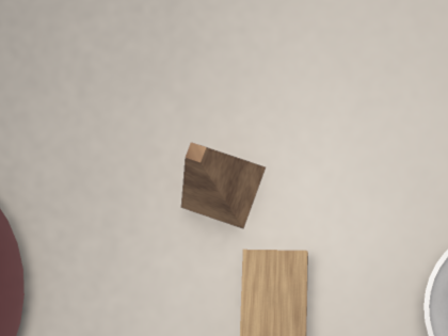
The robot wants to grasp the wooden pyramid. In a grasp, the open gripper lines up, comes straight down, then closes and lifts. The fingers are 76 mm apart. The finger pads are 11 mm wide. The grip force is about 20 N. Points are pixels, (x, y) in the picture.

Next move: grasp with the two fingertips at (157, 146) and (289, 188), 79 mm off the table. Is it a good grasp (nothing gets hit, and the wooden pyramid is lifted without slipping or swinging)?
Yes
